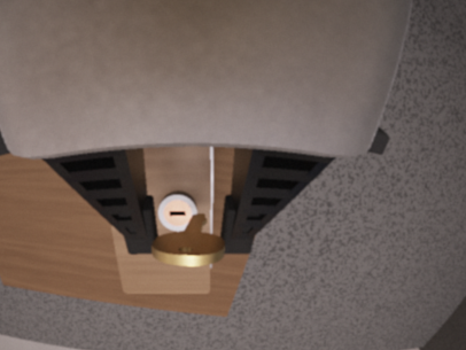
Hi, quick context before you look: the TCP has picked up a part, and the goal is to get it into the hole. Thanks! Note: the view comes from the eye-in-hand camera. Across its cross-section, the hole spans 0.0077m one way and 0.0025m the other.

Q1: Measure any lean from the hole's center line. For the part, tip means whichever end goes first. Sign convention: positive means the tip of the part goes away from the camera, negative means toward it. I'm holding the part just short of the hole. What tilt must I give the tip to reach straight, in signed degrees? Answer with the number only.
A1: -6
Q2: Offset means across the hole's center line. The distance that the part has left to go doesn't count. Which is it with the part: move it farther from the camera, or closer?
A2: Move it farther from the camera, 2.4 mm.
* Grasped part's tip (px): (201, 215)
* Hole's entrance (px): (177, 213)
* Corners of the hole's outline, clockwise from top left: (169, 211), (185, 210), (185, 215), (169, 216)
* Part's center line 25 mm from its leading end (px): (194, 231)
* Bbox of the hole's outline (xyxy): [169, 210, 185, 216]
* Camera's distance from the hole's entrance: 12.5 cm
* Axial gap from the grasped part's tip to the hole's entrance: 6.5 mm
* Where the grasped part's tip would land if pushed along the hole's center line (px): (201, 210)
